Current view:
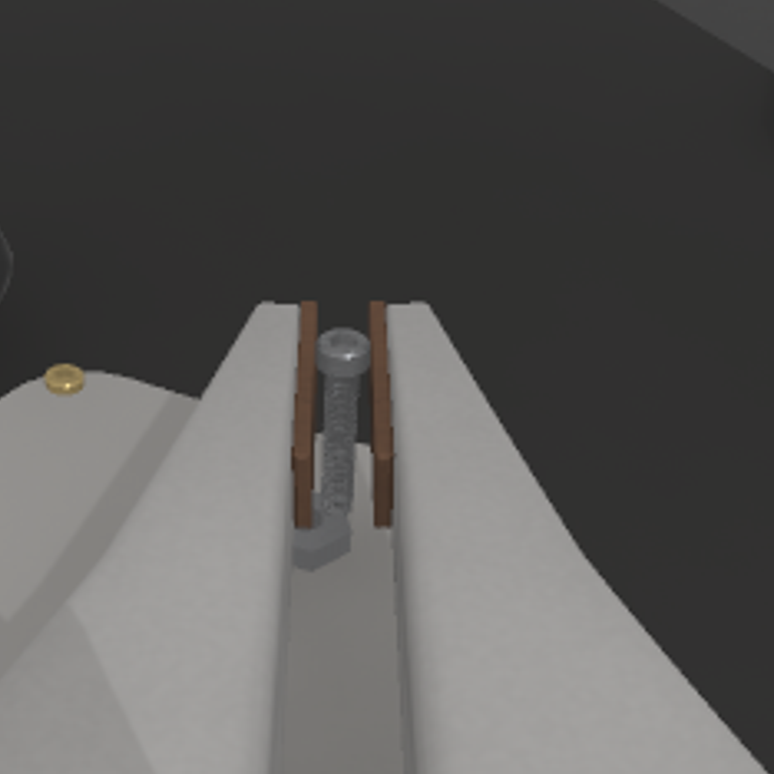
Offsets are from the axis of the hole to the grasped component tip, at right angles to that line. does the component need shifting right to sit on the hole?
no
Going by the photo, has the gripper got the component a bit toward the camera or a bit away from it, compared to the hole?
A bit away from the camera, 1.5 mm.
